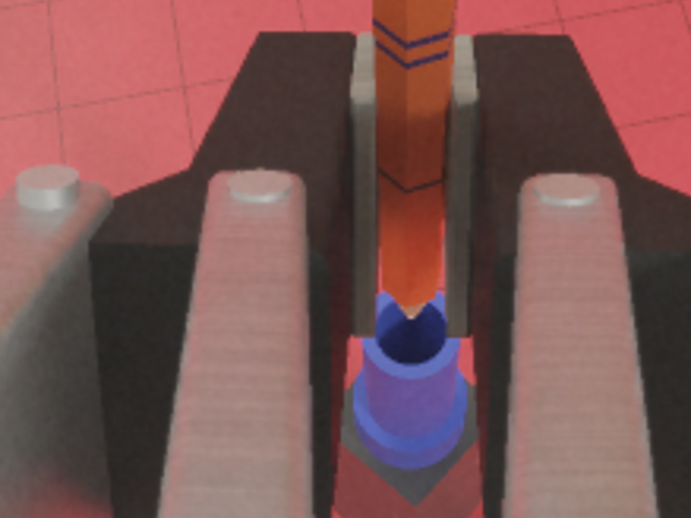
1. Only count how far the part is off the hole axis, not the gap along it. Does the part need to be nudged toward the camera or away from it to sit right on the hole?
Away from it
